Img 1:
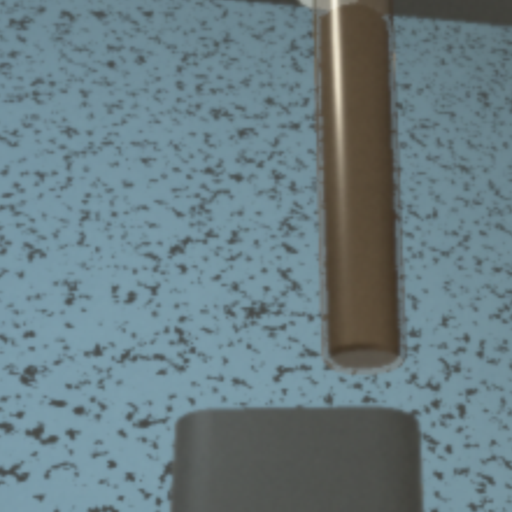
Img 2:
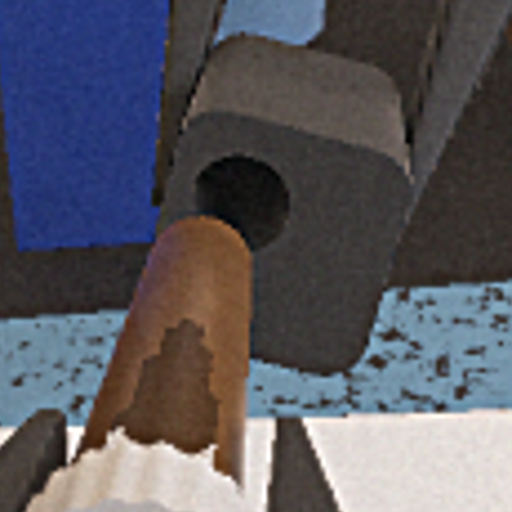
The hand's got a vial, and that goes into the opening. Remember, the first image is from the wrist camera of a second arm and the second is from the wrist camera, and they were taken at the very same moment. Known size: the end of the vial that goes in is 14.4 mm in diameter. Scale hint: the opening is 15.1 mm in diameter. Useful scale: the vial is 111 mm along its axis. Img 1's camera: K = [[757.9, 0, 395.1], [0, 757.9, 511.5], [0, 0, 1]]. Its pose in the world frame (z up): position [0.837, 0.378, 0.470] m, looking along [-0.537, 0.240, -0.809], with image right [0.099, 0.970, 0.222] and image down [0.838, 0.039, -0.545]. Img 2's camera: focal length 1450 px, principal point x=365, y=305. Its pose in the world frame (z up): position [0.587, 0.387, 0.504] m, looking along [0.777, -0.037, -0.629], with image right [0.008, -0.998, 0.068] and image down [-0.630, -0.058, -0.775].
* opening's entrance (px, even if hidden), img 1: x=345, y=441
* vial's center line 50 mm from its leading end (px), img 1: x=355, y=90
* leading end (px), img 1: x=364, y=363
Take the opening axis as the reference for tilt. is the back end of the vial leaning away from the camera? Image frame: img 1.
no
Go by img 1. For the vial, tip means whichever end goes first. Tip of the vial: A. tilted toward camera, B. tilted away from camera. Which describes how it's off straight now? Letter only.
B
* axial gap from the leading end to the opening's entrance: 16.1 mm
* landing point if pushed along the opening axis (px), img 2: x=210, y=227
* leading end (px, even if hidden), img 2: x=200, y=266
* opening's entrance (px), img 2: x=239, y=204
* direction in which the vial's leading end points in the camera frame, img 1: [0.04, 0.99, -0.12]
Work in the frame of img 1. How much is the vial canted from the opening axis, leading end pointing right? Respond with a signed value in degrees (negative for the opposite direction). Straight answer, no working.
1
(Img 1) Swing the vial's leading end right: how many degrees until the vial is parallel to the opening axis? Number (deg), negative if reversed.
-1
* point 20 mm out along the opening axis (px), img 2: x=229, y=251
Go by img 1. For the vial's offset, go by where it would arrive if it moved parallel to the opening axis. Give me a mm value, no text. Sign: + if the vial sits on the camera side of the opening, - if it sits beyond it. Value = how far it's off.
-4.7
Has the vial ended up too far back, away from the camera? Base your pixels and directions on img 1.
Yes
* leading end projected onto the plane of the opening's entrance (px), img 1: x=366, y=452
